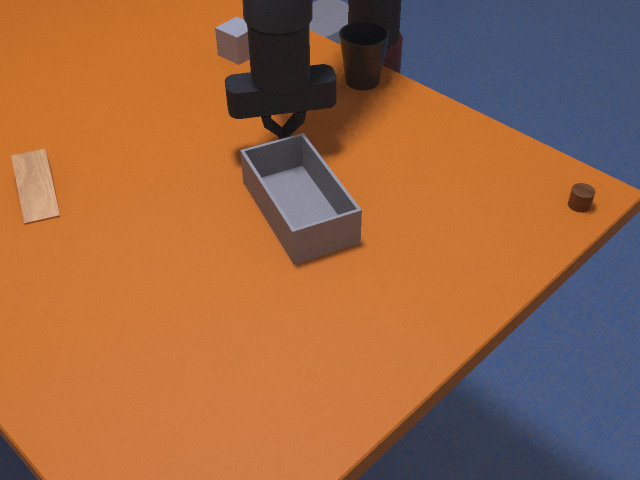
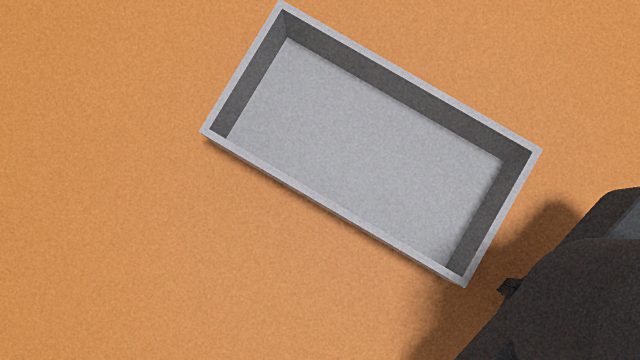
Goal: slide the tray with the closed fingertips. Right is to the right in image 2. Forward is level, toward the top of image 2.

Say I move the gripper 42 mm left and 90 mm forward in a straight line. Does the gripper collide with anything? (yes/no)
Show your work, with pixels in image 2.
Path of the gripper's tip: [515, 296] to [439, 141]
Height above the table: 11 mm to 11 mm
After 25 mm, a finger hits the tray at [469, 280].
Answer: yes
